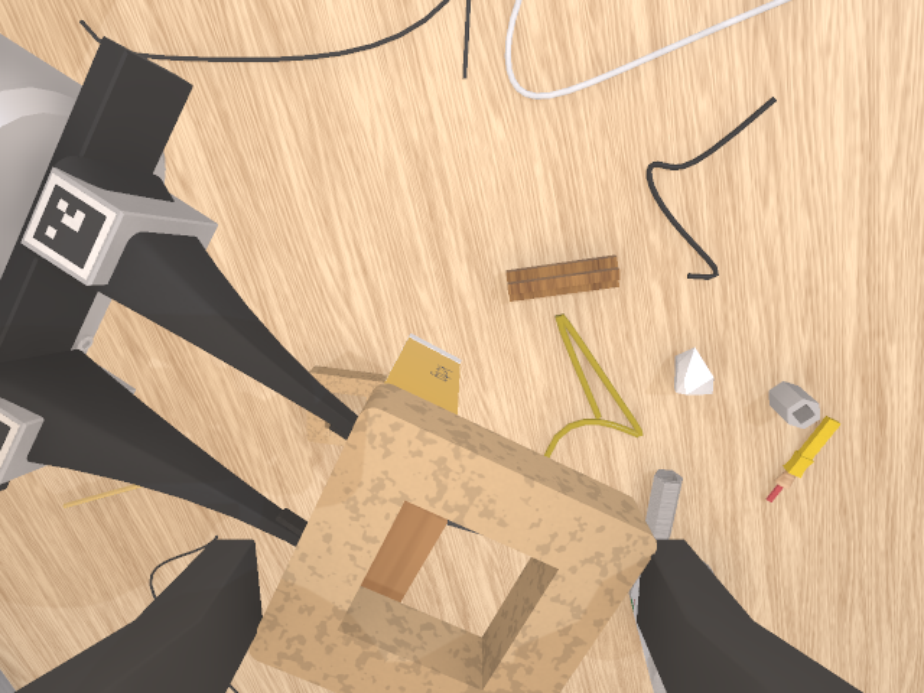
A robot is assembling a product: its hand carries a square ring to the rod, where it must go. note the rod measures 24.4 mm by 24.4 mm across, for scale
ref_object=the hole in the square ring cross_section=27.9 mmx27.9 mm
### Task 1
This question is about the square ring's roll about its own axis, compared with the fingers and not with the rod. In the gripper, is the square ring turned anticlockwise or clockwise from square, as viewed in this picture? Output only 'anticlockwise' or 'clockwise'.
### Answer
clockwise
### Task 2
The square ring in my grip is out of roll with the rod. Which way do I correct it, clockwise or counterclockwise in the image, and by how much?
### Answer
Clockwise, by 2°.
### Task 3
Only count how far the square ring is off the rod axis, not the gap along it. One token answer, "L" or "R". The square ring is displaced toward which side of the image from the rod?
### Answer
R
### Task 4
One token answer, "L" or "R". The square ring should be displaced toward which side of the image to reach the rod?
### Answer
L
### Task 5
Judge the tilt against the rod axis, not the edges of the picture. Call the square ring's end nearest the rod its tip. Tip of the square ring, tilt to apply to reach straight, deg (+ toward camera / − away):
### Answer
-3°
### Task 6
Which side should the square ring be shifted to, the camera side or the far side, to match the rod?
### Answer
The far side, 7 mm.
